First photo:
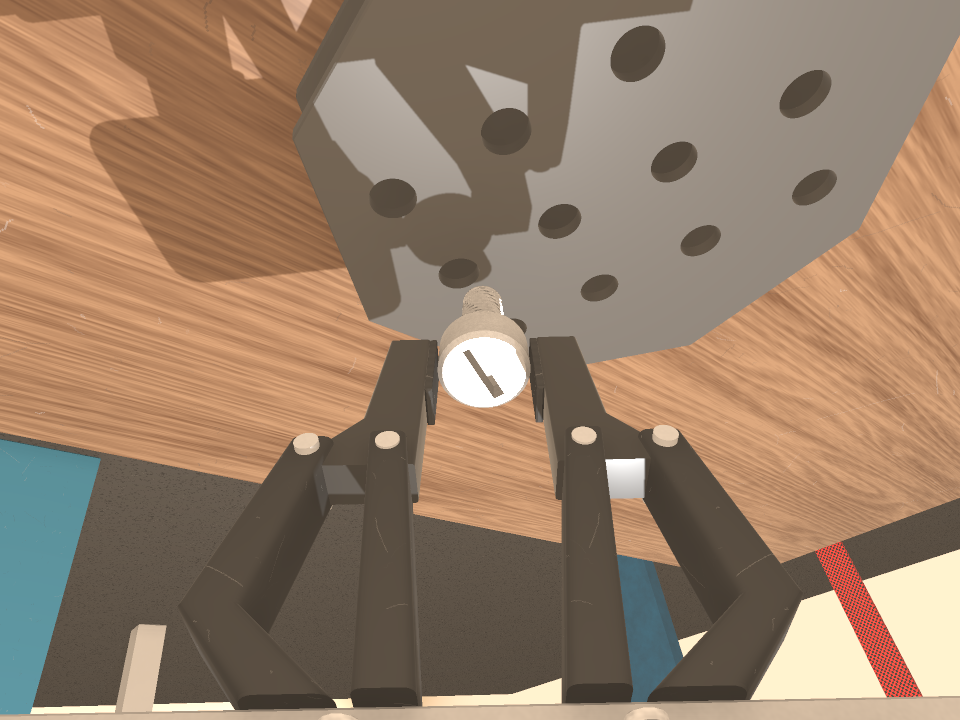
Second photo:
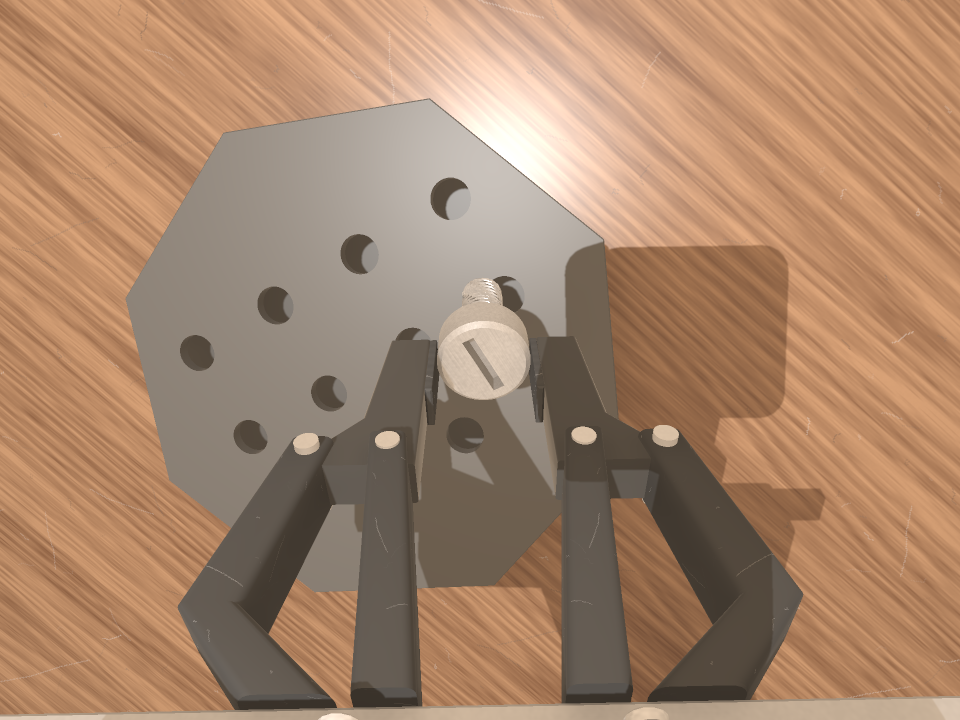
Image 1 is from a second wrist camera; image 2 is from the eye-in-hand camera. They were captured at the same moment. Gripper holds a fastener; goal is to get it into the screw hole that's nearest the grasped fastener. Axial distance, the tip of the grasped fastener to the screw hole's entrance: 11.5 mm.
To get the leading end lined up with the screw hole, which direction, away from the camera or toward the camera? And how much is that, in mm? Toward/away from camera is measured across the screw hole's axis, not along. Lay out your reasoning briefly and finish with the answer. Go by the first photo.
Leading end at [482, 302], screw hole at [459, 273]
Gap along the axis ≈ 11.5 mm
Pushed straight in, it lands at [477, 275]
Its miss has a component of 5.0 px away from the camera
Scale that way ≈ 2.33 px/mm
Offset = 5.0 / 2.33 = 2.1 mm
Final answer: toward, 2.1 mm
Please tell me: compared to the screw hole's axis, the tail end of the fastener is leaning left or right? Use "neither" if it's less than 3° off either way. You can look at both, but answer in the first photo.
left
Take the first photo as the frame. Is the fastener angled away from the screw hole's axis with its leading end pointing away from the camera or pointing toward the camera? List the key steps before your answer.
If it were straight, the fastener would be seen about 48° from end-on
It's seen about 27° from end-on
Its tail end leans 48 - 27 = 21° toward the camera, so its leading end points away from the camera
Final answer: away
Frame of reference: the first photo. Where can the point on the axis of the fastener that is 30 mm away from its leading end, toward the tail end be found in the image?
[483, 356]
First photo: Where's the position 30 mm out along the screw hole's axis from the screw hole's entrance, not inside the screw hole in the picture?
[472, 350]
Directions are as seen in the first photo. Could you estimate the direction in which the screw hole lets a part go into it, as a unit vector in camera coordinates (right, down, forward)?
[-0.14, -0.79, 0.60]
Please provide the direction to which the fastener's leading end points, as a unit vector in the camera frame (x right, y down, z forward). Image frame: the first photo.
[-0.01, -0.54, 0.84]
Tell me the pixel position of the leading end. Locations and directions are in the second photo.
[482, 295]
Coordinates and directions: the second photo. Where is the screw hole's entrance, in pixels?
[504, 296]
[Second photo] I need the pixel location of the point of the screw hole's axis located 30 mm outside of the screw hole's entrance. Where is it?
[494, 308]
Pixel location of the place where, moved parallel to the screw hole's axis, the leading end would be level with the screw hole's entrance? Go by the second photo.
[486, 291]
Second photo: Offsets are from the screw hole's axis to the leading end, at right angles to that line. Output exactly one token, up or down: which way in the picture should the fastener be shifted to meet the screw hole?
down
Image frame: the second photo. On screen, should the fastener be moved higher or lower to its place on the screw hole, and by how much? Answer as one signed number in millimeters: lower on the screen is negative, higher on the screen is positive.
-1.5 mm
